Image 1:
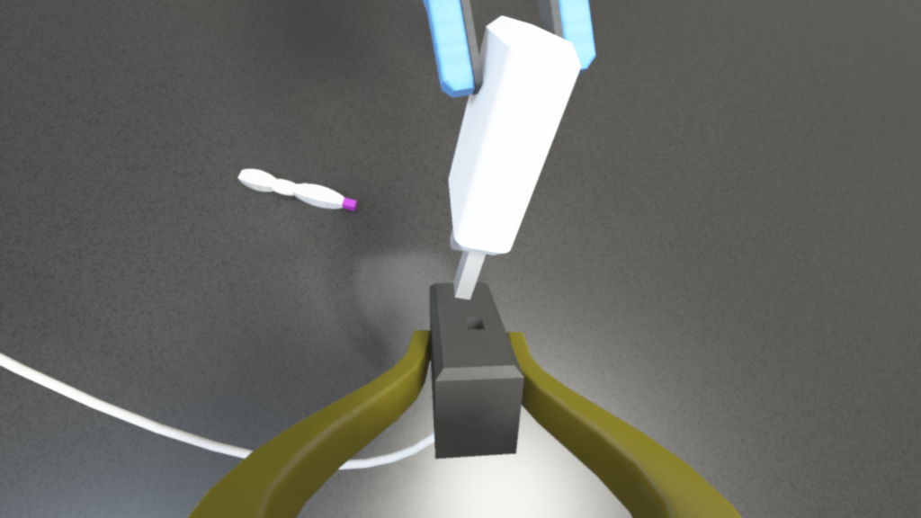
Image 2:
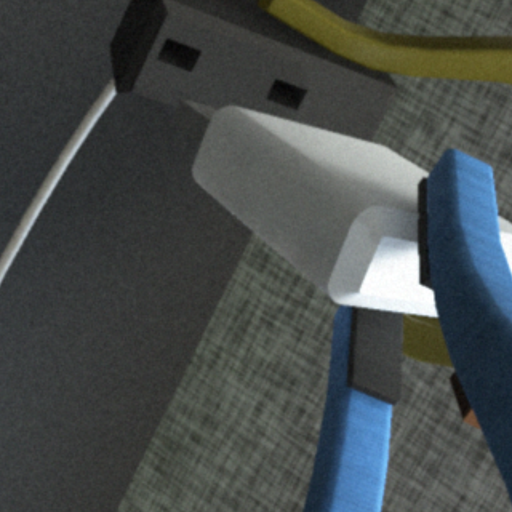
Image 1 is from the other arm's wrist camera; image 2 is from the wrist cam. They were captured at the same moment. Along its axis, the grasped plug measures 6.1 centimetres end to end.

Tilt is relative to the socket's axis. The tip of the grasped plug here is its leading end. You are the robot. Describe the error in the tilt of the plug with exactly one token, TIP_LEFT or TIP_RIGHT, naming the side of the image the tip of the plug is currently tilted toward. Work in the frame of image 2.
TIP_LEFT
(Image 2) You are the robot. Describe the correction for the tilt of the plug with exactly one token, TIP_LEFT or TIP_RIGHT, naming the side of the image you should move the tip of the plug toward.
TIP_RIGHT
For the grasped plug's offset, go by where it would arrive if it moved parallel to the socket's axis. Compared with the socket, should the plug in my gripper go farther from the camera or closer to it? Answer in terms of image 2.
It should go closer to the camera.
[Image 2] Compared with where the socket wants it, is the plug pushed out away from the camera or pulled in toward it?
Pushed out
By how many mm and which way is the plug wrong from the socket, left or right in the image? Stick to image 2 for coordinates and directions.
1.6 mm left
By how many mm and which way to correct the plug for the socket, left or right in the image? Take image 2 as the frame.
1.6 mm right
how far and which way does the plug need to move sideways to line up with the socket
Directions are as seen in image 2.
1.6 mm right
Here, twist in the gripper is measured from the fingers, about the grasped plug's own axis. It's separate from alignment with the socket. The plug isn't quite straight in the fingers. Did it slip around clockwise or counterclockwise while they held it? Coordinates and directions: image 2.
It slipped around clockwise, 6 degrees.
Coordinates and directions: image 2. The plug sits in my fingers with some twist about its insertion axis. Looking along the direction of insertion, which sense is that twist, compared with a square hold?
Clockwise
